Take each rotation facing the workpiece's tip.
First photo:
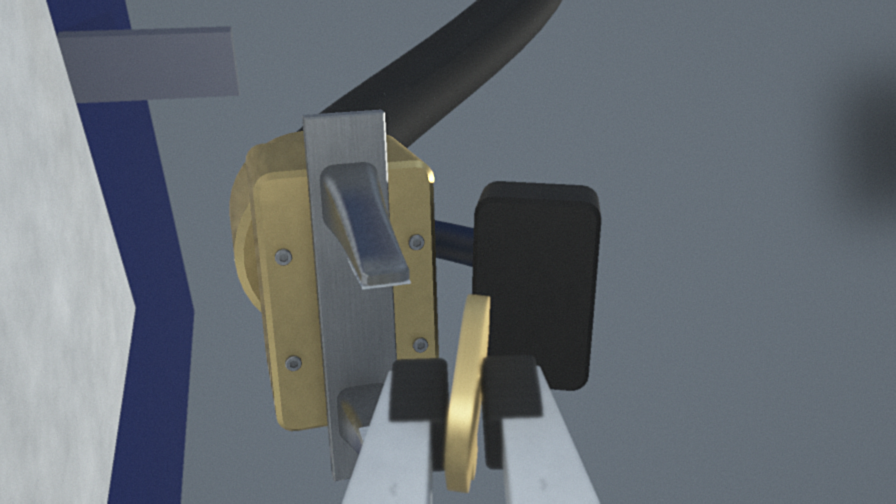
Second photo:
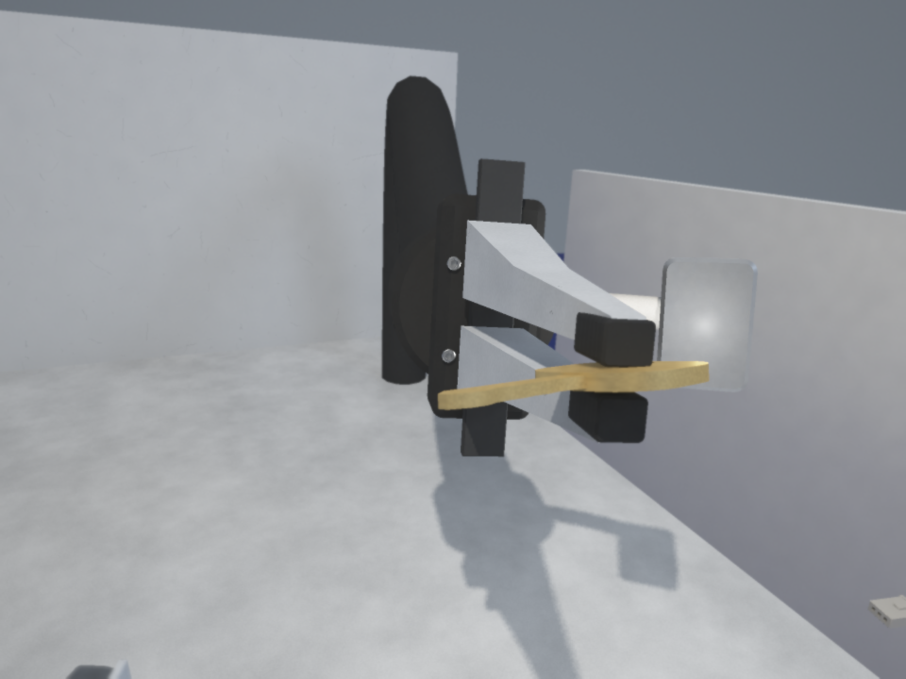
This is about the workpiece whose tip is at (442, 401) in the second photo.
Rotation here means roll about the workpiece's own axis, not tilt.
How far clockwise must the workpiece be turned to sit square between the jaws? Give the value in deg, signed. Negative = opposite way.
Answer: 10
